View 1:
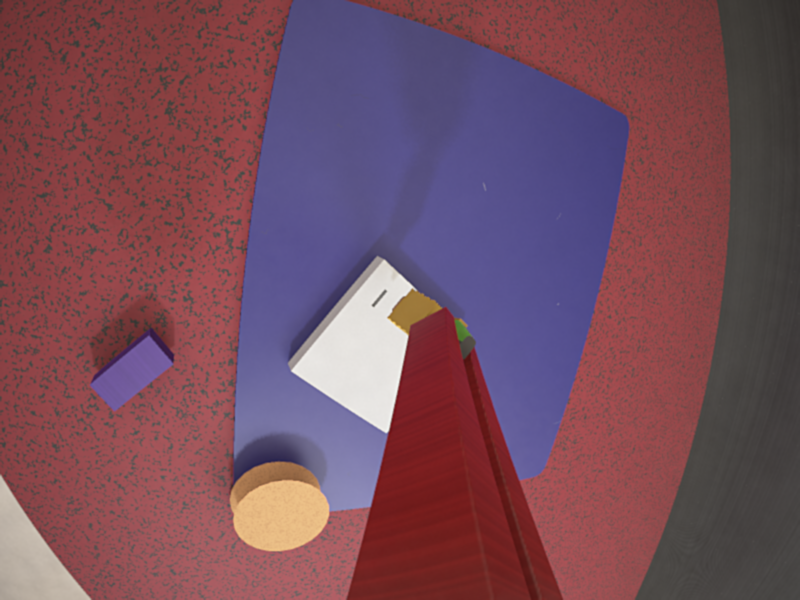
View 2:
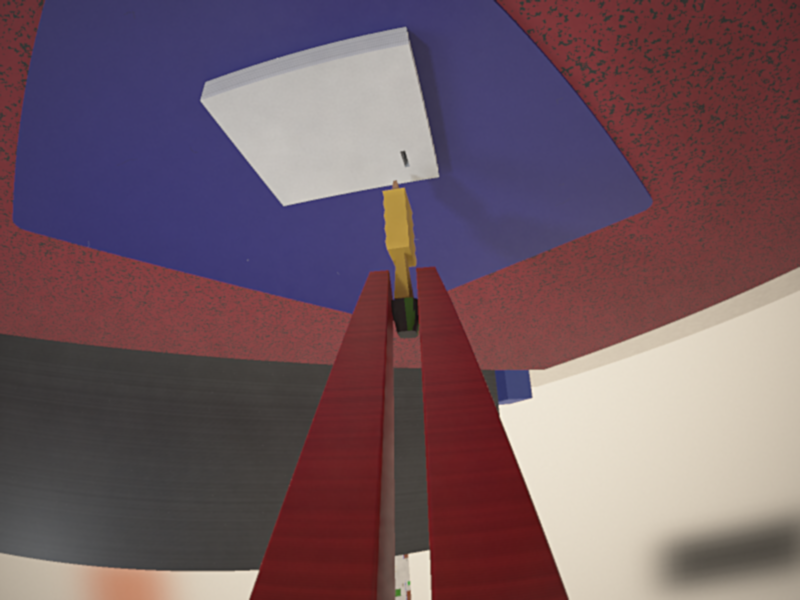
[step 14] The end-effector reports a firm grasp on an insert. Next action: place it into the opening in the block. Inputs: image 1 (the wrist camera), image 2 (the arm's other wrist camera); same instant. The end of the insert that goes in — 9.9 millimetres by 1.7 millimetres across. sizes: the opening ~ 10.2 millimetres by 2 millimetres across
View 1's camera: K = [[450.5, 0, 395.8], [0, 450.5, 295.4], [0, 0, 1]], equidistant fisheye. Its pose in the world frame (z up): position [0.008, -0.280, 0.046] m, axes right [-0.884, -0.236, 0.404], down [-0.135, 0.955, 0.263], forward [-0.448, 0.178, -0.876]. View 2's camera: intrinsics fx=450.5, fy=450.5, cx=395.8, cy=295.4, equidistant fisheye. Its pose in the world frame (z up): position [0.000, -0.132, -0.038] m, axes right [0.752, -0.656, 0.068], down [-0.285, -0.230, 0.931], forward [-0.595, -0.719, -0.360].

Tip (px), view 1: (398, 303)
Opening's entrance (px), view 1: (379, 298)
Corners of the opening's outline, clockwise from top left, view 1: (385, 288), (387, 291), (373, 307), (371, 305)
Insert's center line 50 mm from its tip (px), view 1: (455, 341)
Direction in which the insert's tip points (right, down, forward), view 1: [-0.41, -0.26, 0.87]
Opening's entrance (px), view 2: (405, 159)
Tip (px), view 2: (396, 185)
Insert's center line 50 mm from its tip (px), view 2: (406, 314)
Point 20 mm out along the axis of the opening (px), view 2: (409, 203)
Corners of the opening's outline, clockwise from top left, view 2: (399, 151), (405, 150), (410, 166), (405, 167)
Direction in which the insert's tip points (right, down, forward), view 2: [-0.06, -0.93, 0.35]
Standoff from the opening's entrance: 9.0 mm
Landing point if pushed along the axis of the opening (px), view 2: (395, 166)
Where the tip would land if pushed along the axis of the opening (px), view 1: (390, 298)

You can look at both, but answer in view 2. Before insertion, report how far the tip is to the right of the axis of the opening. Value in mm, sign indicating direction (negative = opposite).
-3.9

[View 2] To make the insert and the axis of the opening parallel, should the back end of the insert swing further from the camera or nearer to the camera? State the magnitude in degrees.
Nearer, 1°

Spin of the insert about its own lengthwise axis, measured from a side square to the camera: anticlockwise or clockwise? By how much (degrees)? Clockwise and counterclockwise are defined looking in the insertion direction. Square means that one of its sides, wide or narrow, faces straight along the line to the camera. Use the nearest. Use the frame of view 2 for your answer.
Anticlockwise, 8°

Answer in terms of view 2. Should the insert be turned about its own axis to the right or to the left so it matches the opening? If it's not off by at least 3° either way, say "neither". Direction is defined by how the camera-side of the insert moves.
neither

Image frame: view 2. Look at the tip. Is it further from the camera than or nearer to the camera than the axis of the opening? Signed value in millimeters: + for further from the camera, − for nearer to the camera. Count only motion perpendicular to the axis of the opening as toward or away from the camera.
4.1

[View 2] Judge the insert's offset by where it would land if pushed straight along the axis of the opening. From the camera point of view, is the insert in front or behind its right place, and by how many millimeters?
Behind, 4.1 mm
